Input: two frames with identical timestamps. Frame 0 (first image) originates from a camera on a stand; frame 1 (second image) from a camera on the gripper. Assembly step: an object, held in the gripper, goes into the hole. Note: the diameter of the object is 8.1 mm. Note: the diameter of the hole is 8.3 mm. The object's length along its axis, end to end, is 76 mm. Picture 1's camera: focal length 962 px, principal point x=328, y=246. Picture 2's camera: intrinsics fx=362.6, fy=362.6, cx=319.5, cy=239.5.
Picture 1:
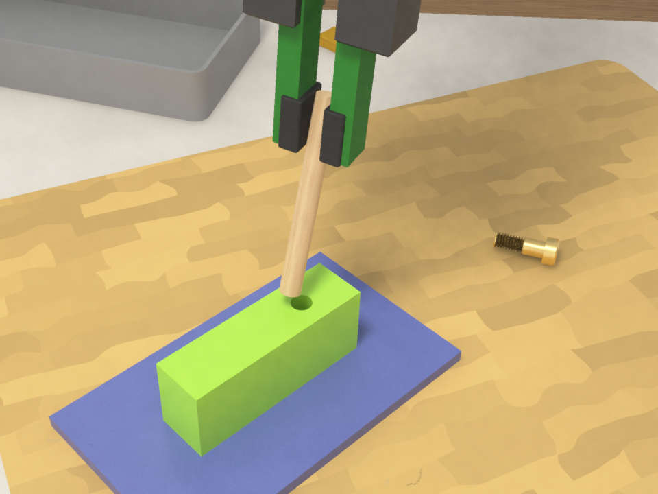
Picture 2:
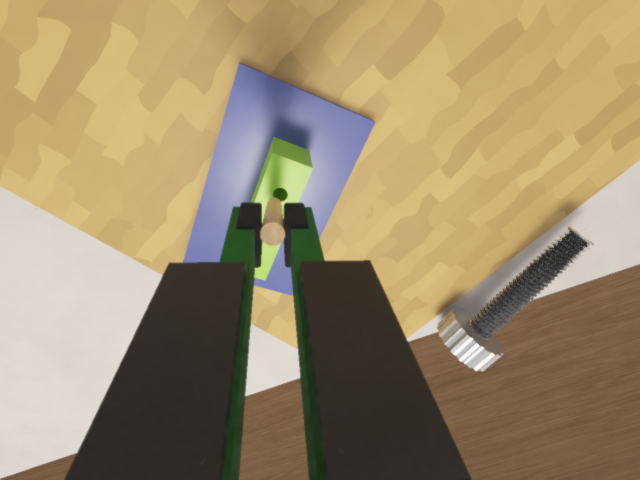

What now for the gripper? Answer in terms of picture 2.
Tilt the object's back end 18° to the far side, pivoting on its tip. Move the object 3.1 mm right and 3.2 mm to the near side. Then push it straight in.

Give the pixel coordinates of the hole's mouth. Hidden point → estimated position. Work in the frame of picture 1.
x=301, y=302

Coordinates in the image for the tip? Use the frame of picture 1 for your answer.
x=289, y=291

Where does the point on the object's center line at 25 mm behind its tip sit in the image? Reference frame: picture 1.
x=301, y=230

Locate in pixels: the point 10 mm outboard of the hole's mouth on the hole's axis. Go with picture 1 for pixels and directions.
x=301, y=282

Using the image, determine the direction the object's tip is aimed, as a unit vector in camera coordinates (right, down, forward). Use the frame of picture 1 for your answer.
[-0.19, 0.89, 0.41]

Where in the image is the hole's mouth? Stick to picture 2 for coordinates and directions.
x=280, y=194

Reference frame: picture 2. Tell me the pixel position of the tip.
x=274, y=205

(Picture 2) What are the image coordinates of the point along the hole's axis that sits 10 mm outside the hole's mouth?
x=280, y=202

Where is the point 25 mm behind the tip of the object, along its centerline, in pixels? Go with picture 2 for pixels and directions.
x=273, y=212

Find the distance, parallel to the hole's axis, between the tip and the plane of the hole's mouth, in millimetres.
6.7 mm

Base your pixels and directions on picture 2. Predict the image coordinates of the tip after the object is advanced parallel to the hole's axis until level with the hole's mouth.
x=274, y=199

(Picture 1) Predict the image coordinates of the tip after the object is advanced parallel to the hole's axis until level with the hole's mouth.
x=289, y=304

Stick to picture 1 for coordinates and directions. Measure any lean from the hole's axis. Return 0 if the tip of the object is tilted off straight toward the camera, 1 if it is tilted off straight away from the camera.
0
